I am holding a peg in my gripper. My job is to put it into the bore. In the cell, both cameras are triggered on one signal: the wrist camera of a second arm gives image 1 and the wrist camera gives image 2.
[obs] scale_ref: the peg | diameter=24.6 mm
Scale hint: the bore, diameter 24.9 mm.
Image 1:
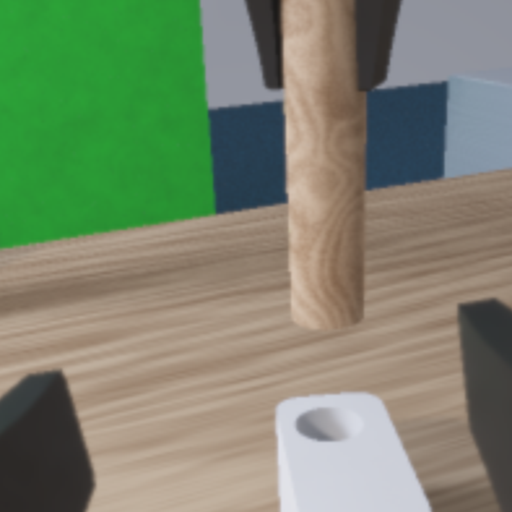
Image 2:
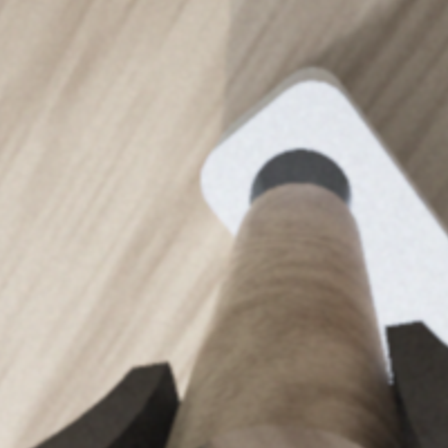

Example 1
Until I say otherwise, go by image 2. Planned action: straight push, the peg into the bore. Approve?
Yes. It's lined up and straight, so guide it straight in.
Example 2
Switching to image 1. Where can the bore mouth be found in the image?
(328, 423)
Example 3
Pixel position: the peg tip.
(327, 315)
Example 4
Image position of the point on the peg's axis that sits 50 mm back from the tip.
(326, 167)
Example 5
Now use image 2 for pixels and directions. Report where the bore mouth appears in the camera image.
(300, 201)
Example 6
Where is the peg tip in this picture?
(298, 246)
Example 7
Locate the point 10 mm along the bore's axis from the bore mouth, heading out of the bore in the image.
(300, 210)
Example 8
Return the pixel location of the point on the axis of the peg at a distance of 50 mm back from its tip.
(293, 338)
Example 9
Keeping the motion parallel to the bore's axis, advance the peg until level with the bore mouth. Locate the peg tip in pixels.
(300, 200)
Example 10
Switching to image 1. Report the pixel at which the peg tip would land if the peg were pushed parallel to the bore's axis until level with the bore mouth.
(329, 423)
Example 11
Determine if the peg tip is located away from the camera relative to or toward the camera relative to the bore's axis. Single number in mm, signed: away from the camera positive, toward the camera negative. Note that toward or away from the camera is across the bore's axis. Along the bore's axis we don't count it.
0
